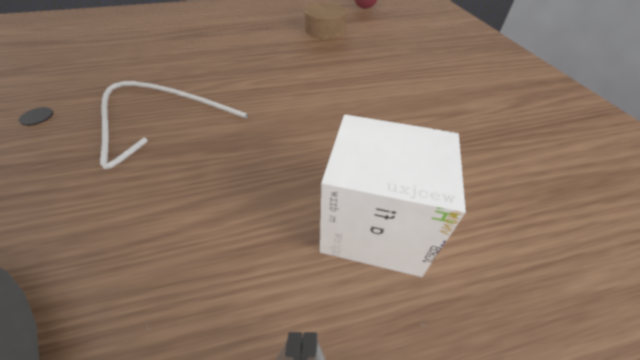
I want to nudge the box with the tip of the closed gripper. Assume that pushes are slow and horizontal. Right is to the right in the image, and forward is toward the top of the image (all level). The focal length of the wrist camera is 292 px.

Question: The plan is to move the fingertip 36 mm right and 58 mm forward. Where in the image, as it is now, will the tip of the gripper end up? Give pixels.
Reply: [369, 230]

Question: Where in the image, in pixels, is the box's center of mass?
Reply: [384, 197]

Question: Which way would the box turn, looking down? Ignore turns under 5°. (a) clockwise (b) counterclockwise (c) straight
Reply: c
